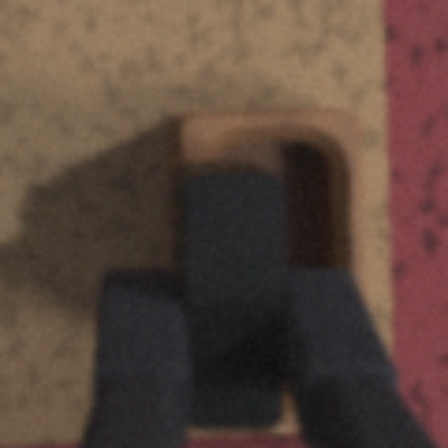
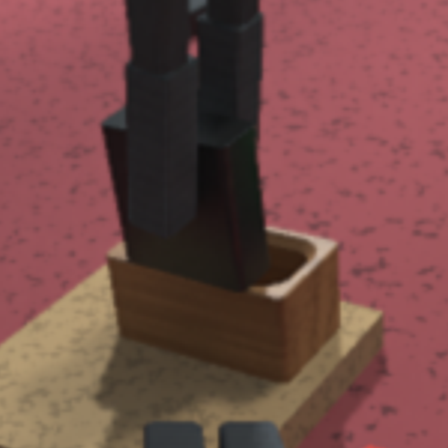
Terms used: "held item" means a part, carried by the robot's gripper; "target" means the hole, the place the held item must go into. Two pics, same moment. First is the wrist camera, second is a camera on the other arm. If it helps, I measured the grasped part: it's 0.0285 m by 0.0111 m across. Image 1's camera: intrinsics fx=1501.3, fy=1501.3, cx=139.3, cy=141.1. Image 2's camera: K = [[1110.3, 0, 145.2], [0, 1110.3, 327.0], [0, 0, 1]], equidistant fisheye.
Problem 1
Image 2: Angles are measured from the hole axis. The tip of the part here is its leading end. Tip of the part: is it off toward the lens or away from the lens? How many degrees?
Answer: Away from the lens, 3°

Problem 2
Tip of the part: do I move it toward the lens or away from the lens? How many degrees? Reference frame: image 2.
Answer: Toward the lens, 3°

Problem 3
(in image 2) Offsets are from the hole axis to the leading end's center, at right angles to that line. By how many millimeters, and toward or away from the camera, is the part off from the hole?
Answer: 6.0 mm toward the camera.

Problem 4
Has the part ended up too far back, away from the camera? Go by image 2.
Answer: No

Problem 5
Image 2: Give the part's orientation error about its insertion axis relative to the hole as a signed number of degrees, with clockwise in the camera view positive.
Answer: 2°

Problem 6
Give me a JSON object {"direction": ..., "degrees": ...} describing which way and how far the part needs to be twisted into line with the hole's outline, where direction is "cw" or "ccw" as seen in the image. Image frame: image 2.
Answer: {"direction": "ccw", "degrees": 2}

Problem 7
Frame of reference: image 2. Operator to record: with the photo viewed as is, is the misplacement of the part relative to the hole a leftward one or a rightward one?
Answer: Leftward

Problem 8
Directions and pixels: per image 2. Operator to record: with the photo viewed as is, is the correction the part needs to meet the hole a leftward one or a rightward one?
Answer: Rightward
